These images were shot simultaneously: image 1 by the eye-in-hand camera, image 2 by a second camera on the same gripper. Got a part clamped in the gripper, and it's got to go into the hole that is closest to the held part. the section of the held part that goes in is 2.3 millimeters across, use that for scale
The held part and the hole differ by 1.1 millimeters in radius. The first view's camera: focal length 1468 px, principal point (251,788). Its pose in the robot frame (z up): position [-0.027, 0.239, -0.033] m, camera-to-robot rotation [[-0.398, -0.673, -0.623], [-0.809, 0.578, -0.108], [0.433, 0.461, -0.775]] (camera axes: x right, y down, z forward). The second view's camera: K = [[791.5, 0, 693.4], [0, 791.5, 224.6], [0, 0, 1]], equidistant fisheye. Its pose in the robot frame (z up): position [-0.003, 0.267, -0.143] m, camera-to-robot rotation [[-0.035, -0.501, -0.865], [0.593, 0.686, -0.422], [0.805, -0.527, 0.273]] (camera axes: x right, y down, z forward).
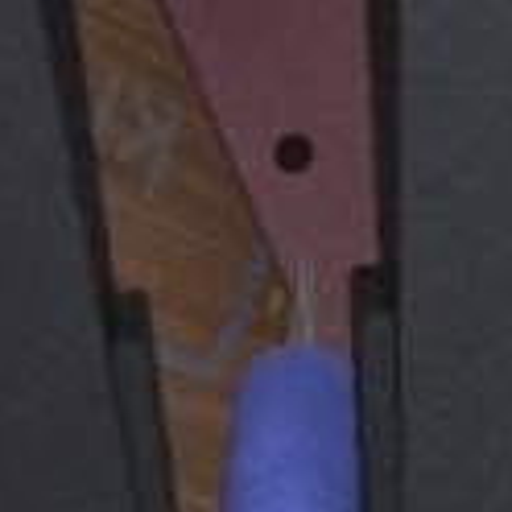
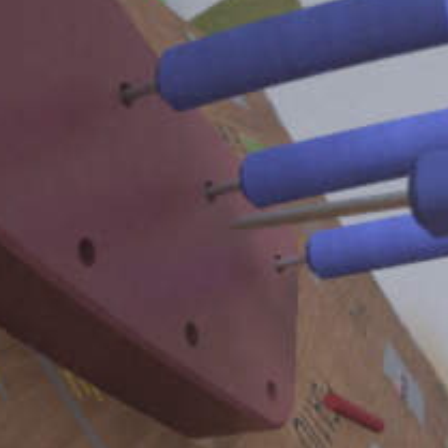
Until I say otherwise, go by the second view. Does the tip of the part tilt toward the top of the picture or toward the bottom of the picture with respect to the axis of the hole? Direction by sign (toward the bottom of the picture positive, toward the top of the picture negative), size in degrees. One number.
-3
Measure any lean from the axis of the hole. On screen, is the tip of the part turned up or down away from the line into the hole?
up
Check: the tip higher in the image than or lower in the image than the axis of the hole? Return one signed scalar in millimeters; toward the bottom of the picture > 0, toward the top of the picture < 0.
+1.0
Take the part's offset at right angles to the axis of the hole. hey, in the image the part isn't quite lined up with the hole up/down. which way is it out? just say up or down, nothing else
down
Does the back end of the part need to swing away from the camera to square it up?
Yes
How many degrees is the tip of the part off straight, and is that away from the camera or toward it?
4°, away from the camera
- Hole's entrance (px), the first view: (294,153)
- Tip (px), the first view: (306,255)
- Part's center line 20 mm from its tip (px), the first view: (301,343)
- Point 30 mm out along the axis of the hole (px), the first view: (313,257)
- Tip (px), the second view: (227,226)
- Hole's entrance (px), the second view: (87,252)
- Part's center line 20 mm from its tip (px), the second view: (348,207)
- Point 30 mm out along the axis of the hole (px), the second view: (241,215)
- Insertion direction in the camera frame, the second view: [-0.98, 0.18, -0.06]
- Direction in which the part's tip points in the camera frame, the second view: [-0.99, 0.12, 0.01]
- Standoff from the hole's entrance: 27.2 mm
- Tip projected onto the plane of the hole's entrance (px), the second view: (88,258)
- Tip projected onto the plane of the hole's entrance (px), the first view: (290,161)
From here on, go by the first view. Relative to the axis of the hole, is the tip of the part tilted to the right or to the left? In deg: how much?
5° right
